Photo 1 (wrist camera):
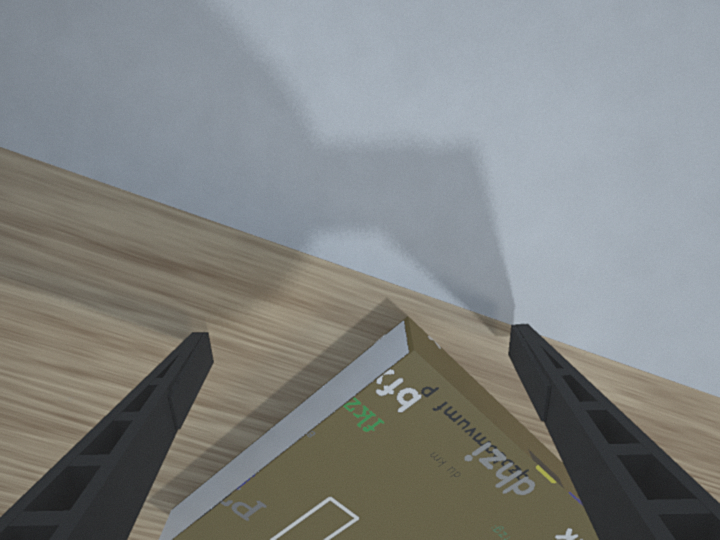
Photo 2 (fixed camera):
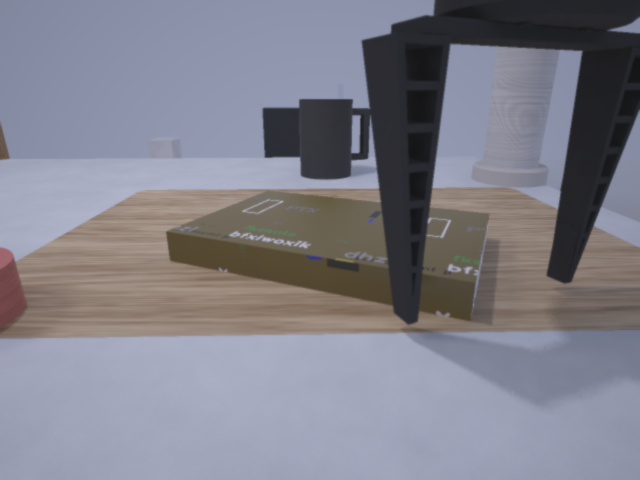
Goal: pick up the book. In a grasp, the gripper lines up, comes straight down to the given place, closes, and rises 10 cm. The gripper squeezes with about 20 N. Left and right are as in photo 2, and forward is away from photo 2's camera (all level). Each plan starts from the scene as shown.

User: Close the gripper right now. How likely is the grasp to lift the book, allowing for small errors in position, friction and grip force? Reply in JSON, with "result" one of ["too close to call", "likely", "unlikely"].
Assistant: {"result": "unlikely"}

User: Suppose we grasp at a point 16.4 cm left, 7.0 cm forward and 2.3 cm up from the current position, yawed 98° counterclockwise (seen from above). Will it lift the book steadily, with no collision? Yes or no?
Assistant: No

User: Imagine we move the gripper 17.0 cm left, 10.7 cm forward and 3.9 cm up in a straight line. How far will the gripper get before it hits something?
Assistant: About 3.7 cm

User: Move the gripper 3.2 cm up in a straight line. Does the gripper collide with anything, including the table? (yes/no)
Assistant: no

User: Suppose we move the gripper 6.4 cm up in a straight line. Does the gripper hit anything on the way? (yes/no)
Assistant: no

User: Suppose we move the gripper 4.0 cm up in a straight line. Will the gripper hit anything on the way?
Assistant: No.
